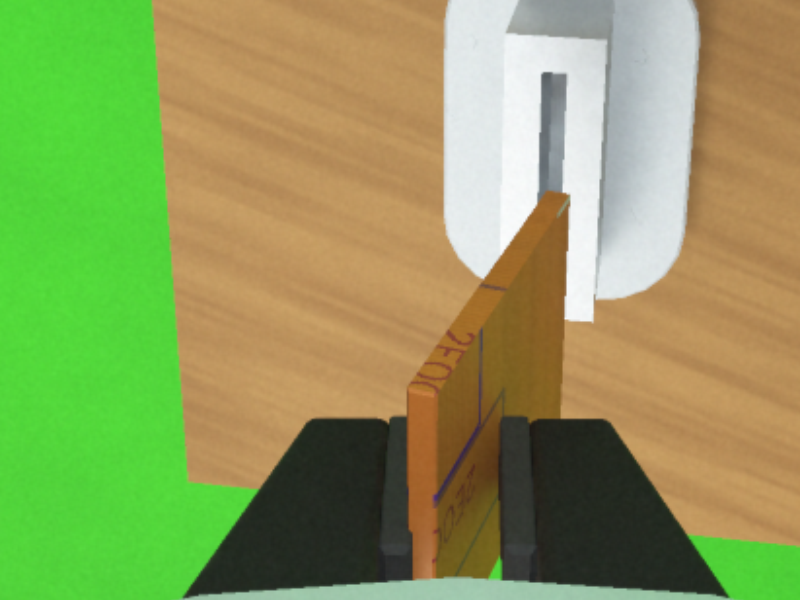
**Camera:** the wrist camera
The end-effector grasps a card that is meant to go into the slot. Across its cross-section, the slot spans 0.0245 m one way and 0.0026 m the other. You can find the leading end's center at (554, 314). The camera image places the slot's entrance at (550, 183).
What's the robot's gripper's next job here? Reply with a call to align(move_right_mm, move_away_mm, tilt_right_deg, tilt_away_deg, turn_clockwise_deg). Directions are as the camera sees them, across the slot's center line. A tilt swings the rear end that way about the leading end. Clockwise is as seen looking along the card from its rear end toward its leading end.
align(-2.8, -1.7, 11, -1, 0)
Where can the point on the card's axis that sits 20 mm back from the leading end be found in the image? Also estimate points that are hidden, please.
(479, 443)
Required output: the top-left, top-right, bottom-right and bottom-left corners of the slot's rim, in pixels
(541, 71), (567, 73), (558, 288), (534, 286)
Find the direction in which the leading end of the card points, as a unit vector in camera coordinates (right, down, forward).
[0.32, -0.32, 0.89]
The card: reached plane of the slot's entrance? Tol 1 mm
no
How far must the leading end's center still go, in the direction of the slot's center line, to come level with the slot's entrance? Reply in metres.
0.0223 m
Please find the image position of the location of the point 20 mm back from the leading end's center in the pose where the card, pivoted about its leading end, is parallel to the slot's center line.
(528, 453)
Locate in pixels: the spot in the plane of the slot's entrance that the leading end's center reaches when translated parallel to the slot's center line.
(574, 203)
